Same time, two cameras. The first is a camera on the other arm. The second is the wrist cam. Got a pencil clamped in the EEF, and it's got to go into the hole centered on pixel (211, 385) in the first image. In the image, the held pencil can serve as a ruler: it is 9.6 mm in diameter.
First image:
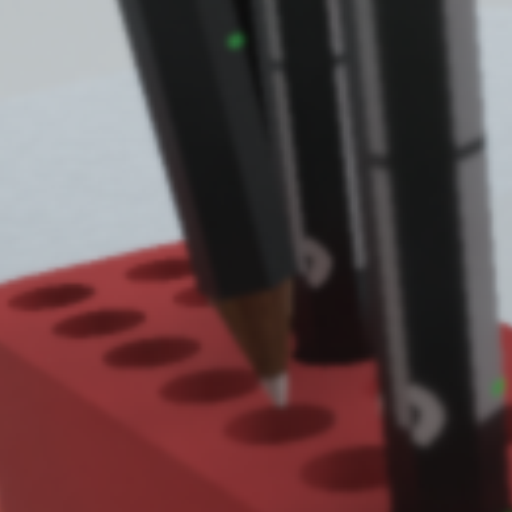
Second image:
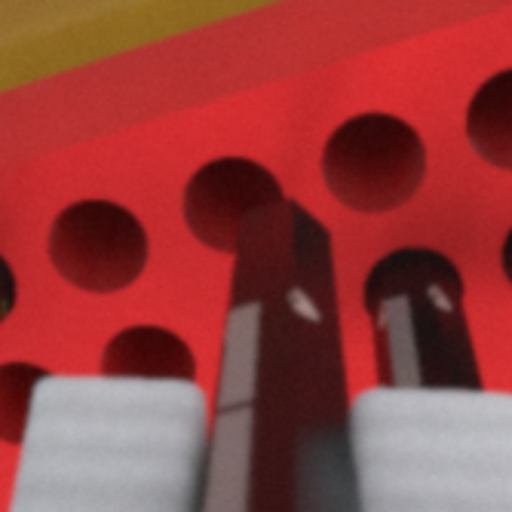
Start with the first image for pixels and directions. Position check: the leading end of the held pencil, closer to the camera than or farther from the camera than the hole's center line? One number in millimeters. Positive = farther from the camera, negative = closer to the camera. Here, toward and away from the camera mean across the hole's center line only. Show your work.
The first image: leading end at [280, 403], hole at [211, 385]
The second image: leading end at [281, 215], hole at [373, 163]
Let g be the gap along the axis, d the offset away from the first image's camera, and s the offset to the right in the first image
s ≈ 6.4 mm
In the first image it looks -2.5 mm out along the axis: 0.95 g + 0.31 d - 0.01 s = -2.5
In the second image it looks -10.0 mm across the axis (right is positive): 0.97 d - 0.26 s = -10.0
Solving: g = 0.2 mm, d = -8.6 mm
Answer: -8.6
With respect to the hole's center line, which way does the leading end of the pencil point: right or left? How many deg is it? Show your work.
Leading end at [280, 403]
30 mm back along its center line: [196, 85]
If it were straight, that would be at [238, 77]
The difference has a component of 42.1 px left
At about 11.5 px/mm, that's 42.1 / 11.5 = 3.7 mm
Its back end leans asin(3.7 / 30) = 7° that way, so its leading end points right
Answer: Right, 7 deg
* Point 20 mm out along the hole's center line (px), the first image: [181, 183]
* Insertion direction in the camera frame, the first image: [0.10, 0.89, 0.45]
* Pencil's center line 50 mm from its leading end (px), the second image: [278, 389]
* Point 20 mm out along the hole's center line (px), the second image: [383, 236]
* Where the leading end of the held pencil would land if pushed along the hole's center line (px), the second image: [282, 214]
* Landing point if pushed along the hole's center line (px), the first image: [281, 405]
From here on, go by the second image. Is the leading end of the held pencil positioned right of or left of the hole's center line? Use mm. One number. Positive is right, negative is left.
-9.5
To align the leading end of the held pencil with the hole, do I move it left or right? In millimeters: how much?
Right, 9.5 mm
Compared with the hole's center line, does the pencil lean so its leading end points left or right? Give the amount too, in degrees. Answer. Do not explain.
Left, 1 deg
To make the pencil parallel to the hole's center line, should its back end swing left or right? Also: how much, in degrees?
Left, 1 deg
